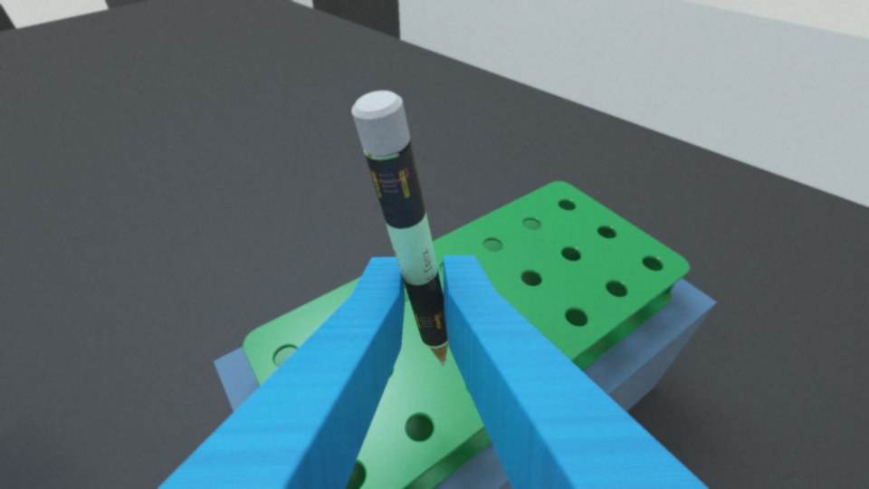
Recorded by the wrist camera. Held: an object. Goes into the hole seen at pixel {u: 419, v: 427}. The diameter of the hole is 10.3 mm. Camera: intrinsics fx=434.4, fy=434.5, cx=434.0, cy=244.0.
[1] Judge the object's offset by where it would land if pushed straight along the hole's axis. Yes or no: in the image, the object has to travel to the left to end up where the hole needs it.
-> Yes

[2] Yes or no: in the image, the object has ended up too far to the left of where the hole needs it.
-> No

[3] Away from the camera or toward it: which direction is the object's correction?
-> Toward the camera.

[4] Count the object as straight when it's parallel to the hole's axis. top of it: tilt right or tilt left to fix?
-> right

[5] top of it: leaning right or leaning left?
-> left

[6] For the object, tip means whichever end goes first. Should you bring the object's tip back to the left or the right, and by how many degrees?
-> The left, 9°
